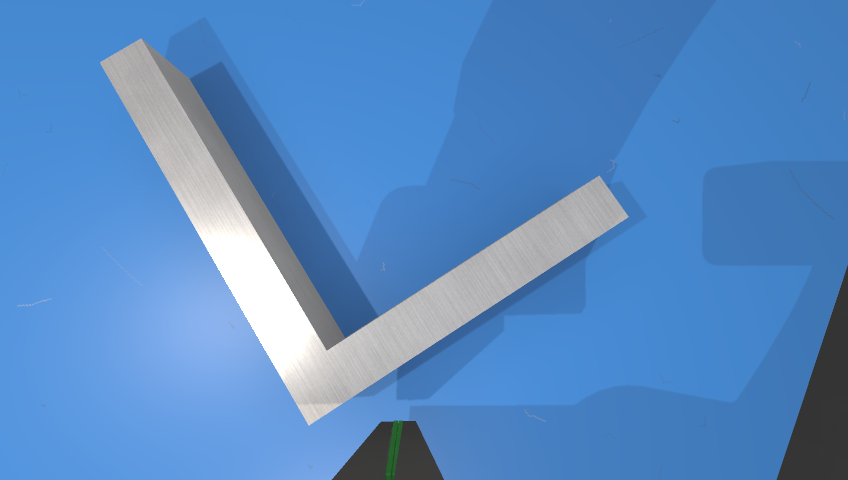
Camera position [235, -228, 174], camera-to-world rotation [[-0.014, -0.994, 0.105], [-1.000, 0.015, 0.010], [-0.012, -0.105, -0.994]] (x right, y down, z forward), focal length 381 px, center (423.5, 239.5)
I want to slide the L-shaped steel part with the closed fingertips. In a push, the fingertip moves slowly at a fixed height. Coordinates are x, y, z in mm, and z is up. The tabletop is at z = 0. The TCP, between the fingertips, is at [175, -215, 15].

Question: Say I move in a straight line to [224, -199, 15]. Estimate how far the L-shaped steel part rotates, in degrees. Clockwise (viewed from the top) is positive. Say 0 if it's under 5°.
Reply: 0

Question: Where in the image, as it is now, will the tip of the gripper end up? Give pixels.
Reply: [358, 307]

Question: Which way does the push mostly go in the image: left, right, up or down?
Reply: up

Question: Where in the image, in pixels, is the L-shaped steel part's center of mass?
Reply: [338, 250]

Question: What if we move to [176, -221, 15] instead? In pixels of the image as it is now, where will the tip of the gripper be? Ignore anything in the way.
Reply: [412, 428]

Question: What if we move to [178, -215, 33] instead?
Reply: [394, 442]
